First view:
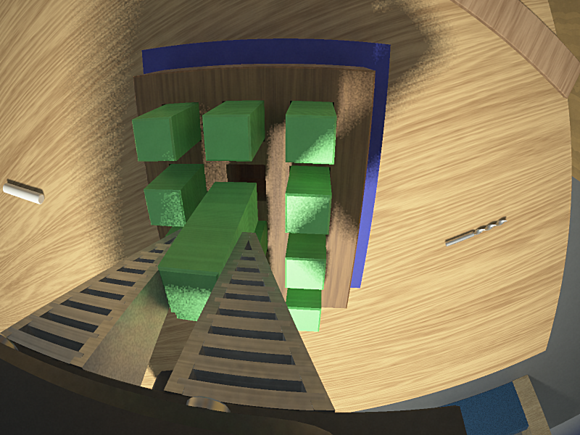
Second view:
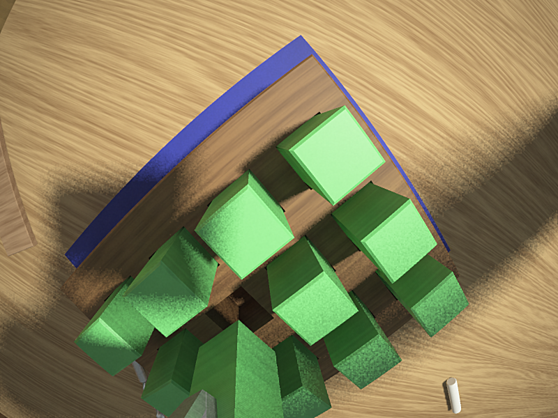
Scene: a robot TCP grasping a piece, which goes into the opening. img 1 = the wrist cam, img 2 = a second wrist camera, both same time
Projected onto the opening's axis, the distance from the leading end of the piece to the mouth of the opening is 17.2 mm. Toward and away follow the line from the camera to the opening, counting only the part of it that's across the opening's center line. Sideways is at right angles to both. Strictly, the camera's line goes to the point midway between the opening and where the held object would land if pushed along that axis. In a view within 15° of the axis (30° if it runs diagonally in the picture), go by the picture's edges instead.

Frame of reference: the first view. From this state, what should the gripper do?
It's lined up and straight, so slide it straight in.
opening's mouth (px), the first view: (246, 182)
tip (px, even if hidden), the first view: (237, 200)
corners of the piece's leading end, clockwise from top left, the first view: (217, 182), (254, 183), (256, 217), (220, 216)
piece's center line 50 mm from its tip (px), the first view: (192, 294)
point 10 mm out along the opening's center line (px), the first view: (241, 193)
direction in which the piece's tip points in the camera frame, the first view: [0.08, -0.49, 0.87]
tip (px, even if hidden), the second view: (237, 349)
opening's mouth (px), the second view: (239, 316)
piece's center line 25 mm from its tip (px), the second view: (234, 416)
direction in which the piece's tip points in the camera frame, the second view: [-0.09, -0.22, 0.97]
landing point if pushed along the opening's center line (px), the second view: (238, 316)
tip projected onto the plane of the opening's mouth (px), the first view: (246, 182)
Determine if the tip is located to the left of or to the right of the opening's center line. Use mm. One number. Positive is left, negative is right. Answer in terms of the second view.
0.3
